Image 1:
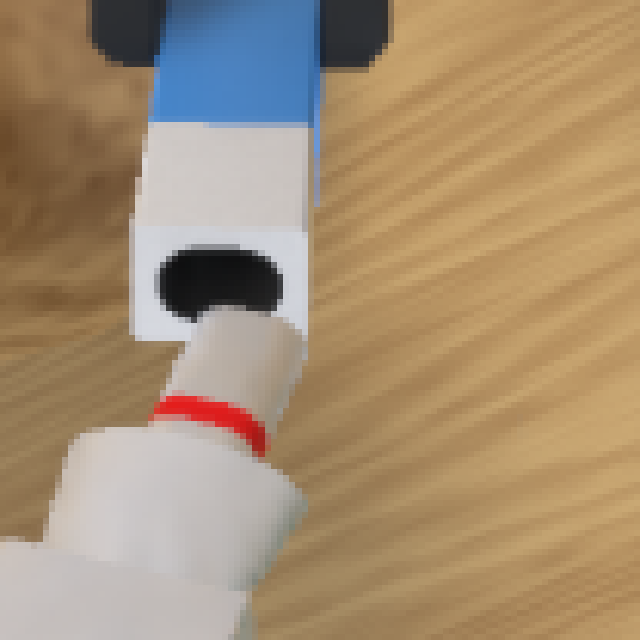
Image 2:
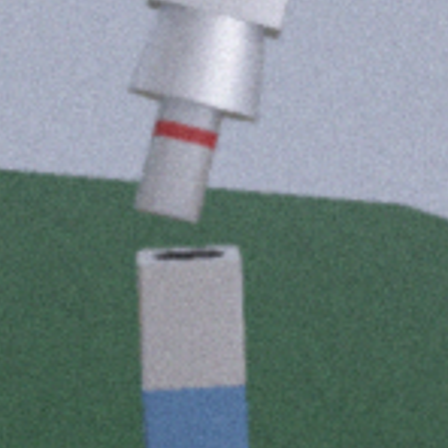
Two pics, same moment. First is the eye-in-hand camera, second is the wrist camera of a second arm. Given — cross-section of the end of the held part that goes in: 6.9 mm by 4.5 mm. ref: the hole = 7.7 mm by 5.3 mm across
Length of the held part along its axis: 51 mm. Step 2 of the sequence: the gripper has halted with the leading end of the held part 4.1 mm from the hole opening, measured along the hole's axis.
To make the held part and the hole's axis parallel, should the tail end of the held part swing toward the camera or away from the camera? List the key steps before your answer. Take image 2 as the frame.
If it were straight, the held part would be seen about 81° from end-on
It's seen about 94° from end-on
Its tail end leans 94 - 81 = 13° away from the camera, so its tip points toward the camera
So: toward
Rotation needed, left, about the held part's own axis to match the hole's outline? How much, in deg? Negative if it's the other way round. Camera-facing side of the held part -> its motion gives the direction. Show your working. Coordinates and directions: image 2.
Across its tip, its midline runs from (133, 208) to (197, 223)
Matched to the hole, that would run from (133, 208) to (197, 223)
So it's rolled about 0°
So: 0
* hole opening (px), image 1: (219, 285)
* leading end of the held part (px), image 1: (253, 336)
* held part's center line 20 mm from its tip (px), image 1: (138, 582)
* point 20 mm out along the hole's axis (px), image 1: (199, 473)
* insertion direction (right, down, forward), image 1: [0.08, -0.43, 0.90]
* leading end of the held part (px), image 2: (165, 215)
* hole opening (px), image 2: (188, 255)
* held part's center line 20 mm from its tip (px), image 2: (210, 32)
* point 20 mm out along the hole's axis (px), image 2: (181, 63)
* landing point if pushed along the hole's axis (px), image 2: (167, 254)
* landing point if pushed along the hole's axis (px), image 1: (256, 300)
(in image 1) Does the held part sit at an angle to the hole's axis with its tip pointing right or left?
right
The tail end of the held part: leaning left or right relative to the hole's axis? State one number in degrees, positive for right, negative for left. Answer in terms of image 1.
-15
